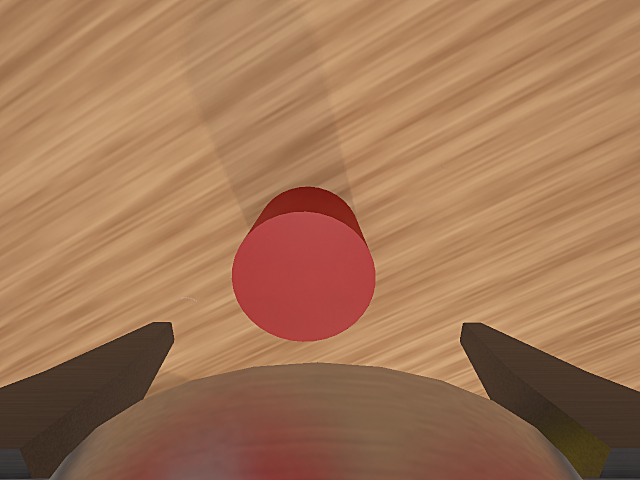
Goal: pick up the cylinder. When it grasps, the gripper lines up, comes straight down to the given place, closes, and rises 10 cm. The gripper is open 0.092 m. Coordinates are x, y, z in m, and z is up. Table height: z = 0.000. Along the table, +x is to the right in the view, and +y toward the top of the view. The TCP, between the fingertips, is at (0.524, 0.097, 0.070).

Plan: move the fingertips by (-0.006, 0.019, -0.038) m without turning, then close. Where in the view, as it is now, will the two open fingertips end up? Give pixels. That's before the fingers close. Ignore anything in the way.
(190, 236) and (414, 237)

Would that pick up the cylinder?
Yes

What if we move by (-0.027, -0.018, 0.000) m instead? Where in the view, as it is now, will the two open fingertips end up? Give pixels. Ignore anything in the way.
(100, 375) and (374, 375)

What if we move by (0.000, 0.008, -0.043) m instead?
(212, 256) and (422, 256)
